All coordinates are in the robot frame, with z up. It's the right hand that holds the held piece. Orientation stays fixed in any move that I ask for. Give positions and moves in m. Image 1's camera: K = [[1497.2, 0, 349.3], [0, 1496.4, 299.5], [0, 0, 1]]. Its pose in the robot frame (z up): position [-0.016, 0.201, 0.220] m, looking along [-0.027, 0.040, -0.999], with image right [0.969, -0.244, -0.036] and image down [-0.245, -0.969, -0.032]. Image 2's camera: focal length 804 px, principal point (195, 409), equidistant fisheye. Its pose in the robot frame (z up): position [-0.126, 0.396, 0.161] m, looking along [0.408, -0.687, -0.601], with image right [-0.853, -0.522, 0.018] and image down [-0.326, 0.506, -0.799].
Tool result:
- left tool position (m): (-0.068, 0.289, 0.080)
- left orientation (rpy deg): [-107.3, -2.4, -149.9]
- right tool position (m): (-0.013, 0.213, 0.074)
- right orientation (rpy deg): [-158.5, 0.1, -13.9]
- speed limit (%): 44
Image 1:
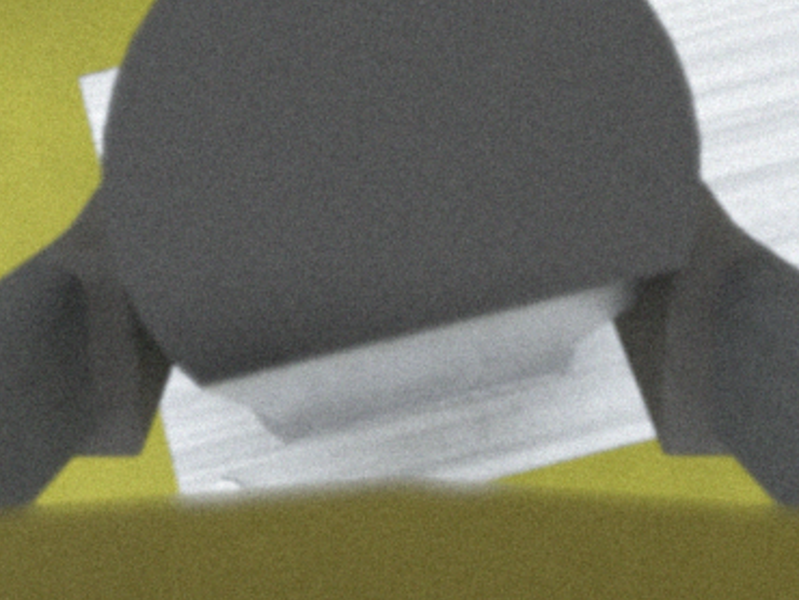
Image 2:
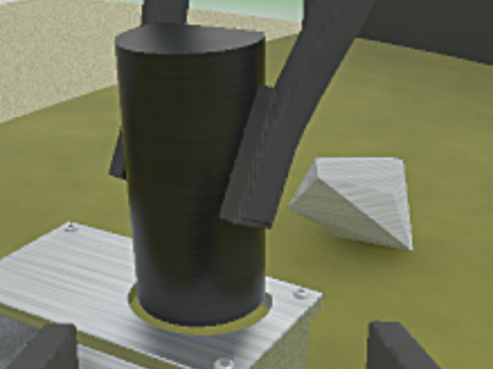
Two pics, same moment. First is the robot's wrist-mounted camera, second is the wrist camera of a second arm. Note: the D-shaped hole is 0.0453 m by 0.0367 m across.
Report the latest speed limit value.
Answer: 44%
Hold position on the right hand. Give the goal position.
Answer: (-0.013, 0.213, 0.074)
